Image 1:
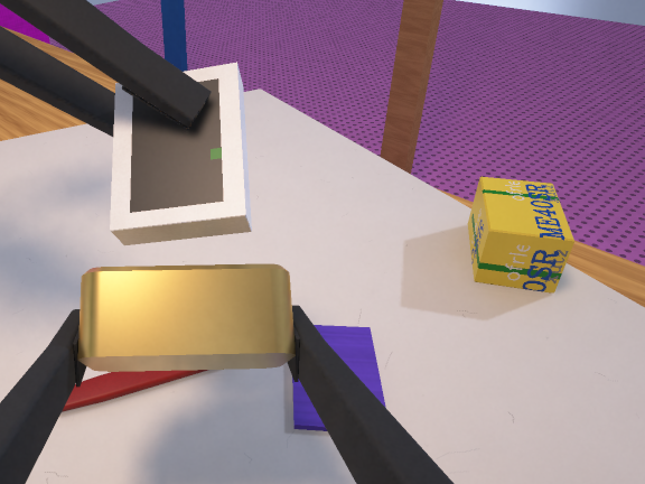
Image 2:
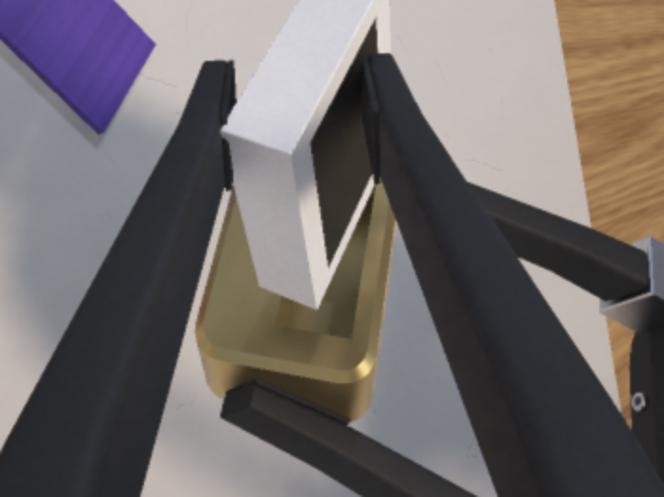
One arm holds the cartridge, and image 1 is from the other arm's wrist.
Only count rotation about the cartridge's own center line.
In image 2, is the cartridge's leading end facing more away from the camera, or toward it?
Away

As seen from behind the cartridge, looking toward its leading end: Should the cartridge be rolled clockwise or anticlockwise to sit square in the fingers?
Anticlockwise

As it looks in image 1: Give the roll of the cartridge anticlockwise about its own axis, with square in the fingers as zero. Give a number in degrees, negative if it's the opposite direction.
27
